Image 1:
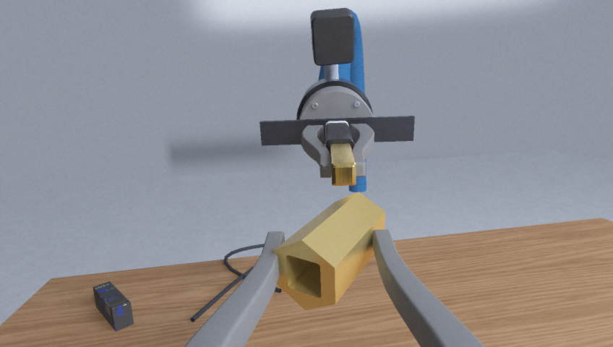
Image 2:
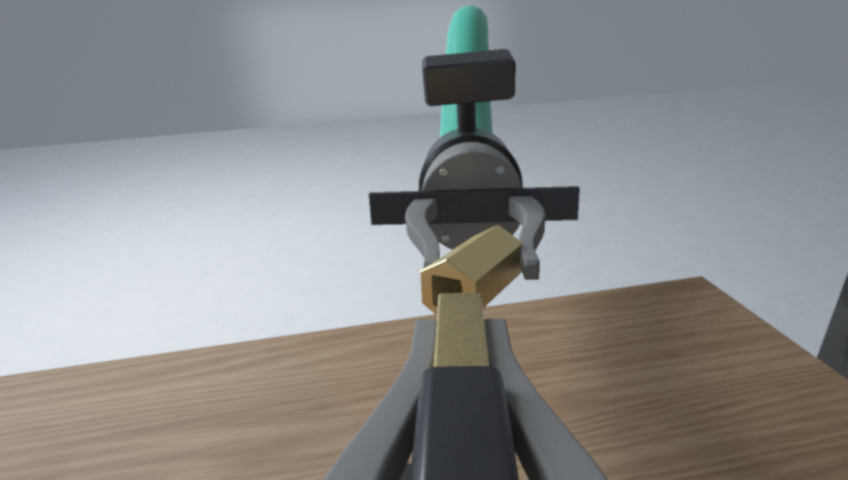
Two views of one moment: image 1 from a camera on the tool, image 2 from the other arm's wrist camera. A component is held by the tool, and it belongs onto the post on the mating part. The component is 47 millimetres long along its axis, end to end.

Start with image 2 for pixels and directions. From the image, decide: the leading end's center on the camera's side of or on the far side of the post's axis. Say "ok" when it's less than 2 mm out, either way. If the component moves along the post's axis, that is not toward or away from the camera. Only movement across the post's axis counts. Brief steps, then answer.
Image 2: leading end at x=446, y=293, post at x=460, y=309
Image 1: leading end at x=359, y=220, post at x=344, y=175
Let g be the gap along the axis, d the offset away from image 2's camera, and s the offset to the right in image 2
s ≈ -4.5 mm
In image 2 it looks 6.0 mm out along the axis: 0.45 g - 0.89 d - 0.03 s = 6.0
In image 1 it looks 20.5 mm out along the axis: 0.33 g + 0.94 d - 0.11 s = 20.5
Solving: g = 32.5 mm, d = 9.9 mm
Answer: far side

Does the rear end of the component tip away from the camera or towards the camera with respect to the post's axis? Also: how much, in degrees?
1° towards

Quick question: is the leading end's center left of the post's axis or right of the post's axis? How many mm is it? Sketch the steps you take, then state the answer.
Leading end at x=446, y=293, post at x=460, y=309
Gap along the axis ≈ 32.8 mm
Pushed straight on, it lands at x=445, y=337
Its miss has a component of 14.6 px left
Scale that way ≈ 3.25 px/mm
Offset = 14.6 / 3.25 = 4.5 mm
Answer: 4.5 mm left

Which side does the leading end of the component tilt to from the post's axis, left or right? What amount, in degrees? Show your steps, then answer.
Leading end at x=446, y=293
30 mm back along its center line: x=481, y=266
If it were straight, that would be at x=447, y=264
The difference has a component of 33.4 px right
At about 2.35 px/mm, that's 33.4 / 2.35 = 14.2 mm
Its rear end leans asin(14.2 / 30) = 28° that way, so its leading end points left
Answer: 28° left
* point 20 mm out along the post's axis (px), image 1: x=346, y=189
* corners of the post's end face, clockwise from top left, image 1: x=333, y=166, x=354, y=165, x=354, y=184, x=334, y=185
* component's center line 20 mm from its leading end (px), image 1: x=339, y=240
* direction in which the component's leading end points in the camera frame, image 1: [0.51, -0.29, 0.81]
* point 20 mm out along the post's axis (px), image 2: x=459, y=283
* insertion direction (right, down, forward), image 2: [-0.06, 0.32, -0.95]
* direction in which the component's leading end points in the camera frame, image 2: [-0.53, 0.30, -0.80]
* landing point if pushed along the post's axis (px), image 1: x=353, y=192

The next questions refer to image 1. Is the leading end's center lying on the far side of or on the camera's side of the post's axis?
far side

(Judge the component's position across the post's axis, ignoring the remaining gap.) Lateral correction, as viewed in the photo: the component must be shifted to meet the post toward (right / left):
Left
